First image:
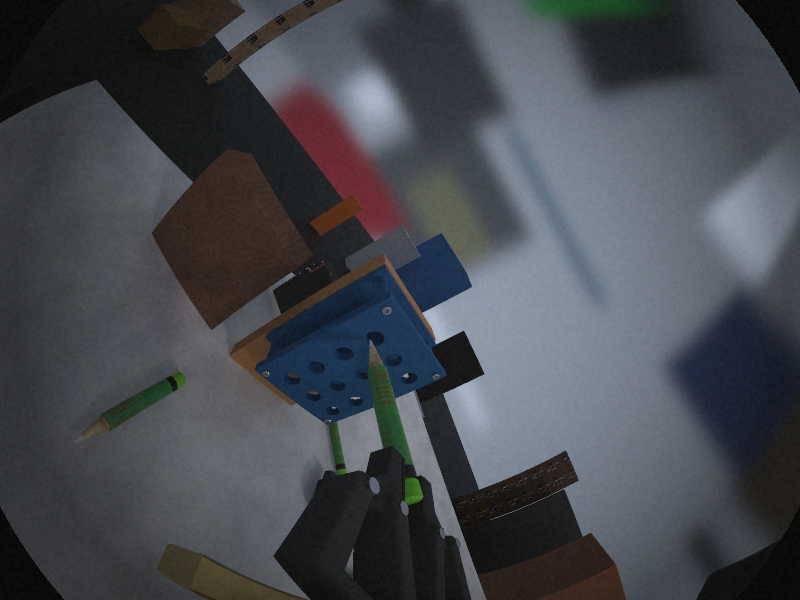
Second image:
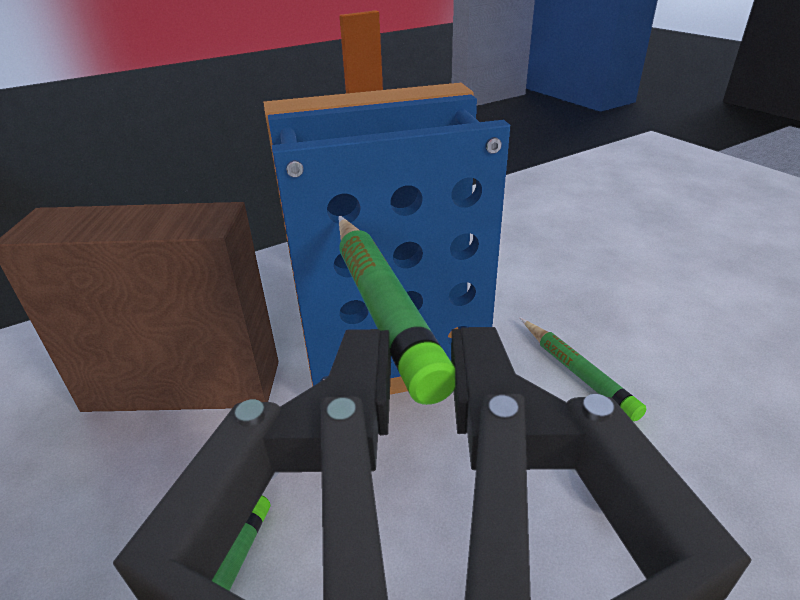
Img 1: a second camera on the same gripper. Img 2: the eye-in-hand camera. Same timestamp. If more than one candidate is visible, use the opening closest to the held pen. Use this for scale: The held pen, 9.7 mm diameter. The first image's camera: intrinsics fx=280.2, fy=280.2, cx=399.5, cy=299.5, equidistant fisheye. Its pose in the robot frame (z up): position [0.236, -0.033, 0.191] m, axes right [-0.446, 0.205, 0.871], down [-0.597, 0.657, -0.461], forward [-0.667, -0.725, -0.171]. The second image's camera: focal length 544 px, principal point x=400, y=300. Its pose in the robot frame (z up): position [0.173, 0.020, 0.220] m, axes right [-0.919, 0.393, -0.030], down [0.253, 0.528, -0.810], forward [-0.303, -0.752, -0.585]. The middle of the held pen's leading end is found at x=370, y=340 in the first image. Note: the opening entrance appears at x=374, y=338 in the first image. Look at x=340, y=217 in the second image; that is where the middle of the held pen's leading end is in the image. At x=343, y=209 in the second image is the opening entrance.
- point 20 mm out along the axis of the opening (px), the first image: x=377, y=366
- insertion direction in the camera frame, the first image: [-0.13, -0.55, 0.83]
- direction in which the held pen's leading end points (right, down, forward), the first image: [-0.22, -0.56, 0.80]
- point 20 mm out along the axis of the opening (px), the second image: x=354, y=239
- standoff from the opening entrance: 1 mm
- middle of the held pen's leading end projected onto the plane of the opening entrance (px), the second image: x=339, y=215
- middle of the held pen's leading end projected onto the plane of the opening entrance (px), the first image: x=370, y=338
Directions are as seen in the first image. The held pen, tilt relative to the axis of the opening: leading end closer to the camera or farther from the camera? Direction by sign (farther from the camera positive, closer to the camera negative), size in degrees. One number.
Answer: -1
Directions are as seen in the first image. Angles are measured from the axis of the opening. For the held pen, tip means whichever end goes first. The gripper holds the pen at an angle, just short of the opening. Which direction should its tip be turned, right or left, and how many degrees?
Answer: Right, 6 degrees
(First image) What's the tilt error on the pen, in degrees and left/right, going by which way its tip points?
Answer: 6° left
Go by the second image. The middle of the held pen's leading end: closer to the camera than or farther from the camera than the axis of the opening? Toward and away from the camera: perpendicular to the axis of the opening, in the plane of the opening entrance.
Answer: farther
